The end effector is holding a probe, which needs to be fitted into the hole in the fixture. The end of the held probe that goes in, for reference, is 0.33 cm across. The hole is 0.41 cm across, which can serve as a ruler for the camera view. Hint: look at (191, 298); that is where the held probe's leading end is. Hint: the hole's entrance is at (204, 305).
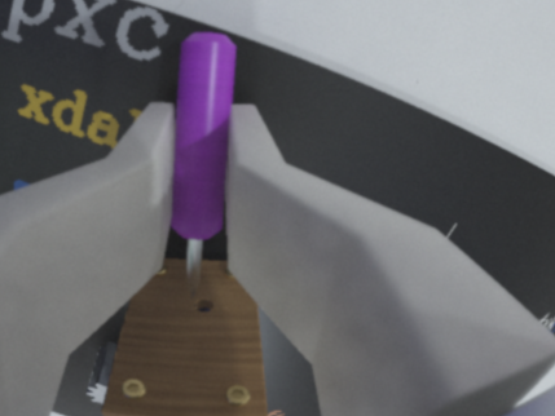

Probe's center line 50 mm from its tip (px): (206, 78)
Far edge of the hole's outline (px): (203, 298)
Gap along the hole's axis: 2 mm
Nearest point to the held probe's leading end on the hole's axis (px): (204, 300)
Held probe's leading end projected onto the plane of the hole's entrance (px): (191, 303)
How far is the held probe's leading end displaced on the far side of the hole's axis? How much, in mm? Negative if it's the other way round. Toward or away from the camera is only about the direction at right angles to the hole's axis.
1
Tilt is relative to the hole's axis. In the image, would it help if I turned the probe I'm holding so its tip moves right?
Yes
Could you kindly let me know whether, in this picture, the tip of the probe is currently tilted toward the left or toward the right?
The tip is tilted toward the left.
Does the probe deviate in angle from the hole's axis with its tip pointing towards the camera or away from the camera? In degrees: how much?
Towards, 16°
